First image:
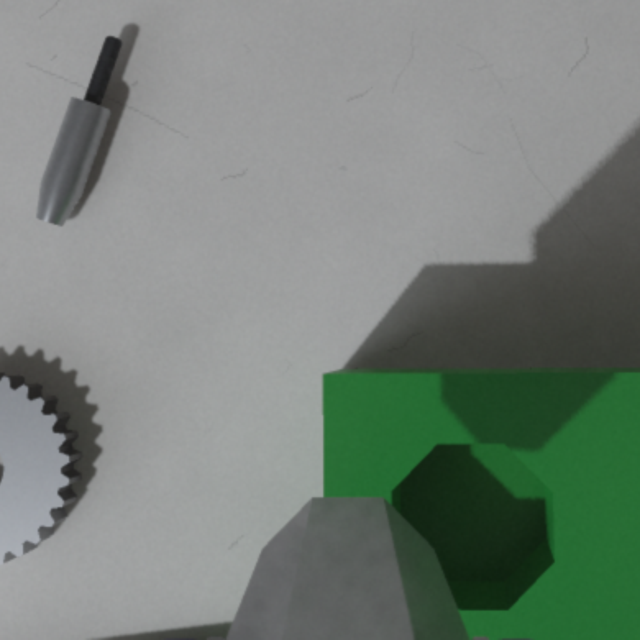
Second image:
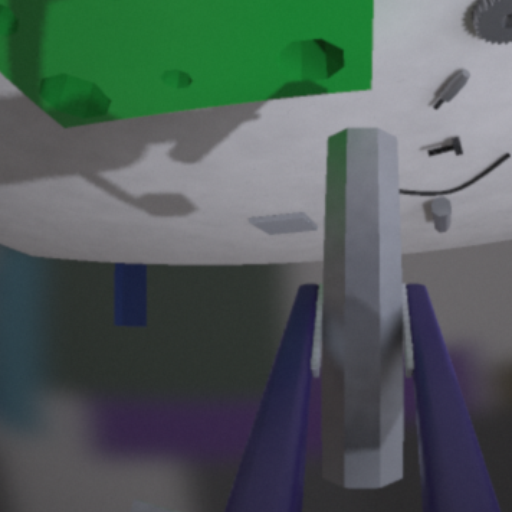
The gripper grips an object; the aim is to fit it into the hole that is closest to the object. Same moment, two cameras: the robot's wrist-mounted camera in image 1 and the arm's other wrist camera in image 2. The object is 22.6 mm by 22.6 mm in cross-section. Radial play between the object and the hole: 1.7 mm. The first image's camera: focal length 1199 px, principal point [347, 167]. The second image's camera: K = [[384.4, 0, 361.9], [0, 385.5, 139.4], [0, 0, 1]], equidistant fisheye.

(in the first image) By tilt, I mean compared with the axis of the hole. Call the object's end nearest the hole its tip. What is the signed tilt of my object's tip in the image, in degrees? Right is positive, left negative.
-6°
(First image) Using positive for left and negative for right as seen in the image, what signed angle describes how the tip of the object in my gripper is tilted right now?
6°
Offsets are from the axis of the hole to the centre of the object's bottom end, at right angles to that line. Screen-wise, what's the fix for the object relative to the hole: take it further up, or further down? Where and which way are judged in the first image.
Take it further up on the screen.
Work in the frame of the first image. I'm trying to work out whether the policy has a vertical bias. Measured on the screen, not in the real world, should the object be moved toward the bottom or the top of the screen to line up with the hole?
Top
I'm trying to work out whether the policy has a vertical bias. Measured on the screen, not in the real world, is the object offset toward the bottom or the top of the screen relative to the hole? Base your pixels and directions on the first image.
Bottom
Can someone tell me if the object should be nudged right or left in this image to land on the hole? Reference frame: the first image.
It should be nudged right.
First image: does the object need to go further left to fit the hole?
no
